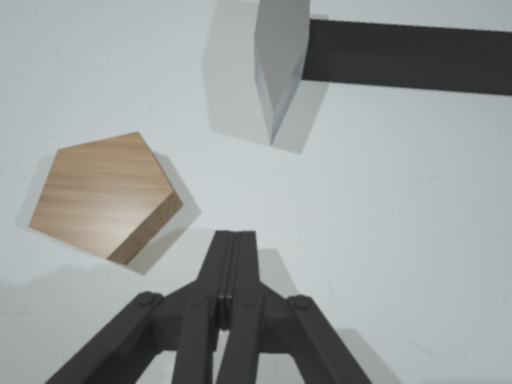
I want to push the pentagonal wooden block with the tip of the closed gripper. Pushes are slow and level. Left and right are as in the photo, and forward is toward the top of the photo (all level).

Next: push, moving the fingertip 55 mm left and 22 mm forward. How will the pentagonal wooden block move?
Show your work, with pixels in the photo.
The push goes from [236, 245] to [121, 199].
In the photo, it goes mostly left.
The center of mass is at [112, 195].
The push's line passes through the center of mass.
Pushing left, through the center of mass, slides it with almost no turn.
Answer: It slides along with almost no turn.

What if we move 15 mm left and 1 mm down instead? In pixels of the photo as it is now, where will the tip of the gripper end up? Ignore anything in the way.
[202, 246]
